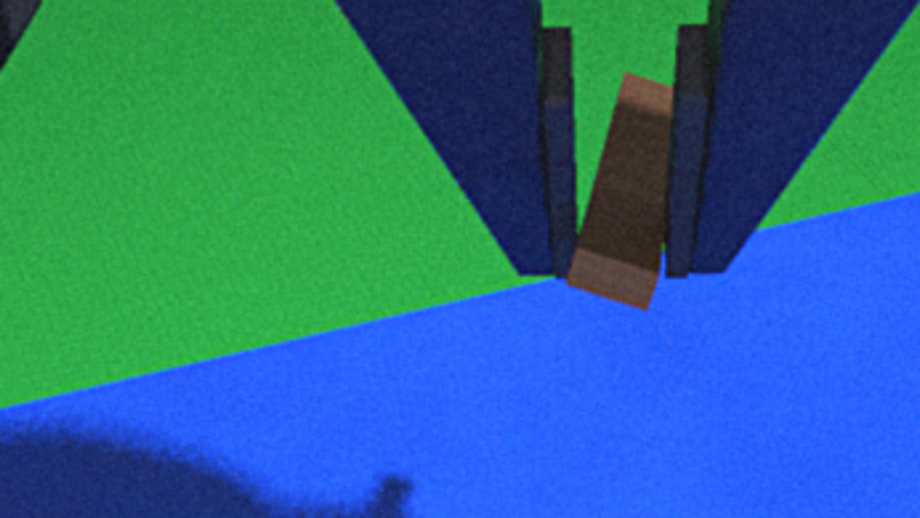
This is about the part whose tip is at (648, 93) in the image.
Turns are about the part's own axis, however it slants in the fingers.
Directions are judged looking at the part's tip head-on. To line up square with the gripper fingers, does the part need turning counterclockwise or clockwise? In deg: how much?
18.3 degrees clockwise
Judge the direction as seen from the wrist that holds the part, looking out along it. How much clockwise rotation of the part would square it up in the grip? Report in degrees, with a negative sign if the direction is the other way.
-18.3
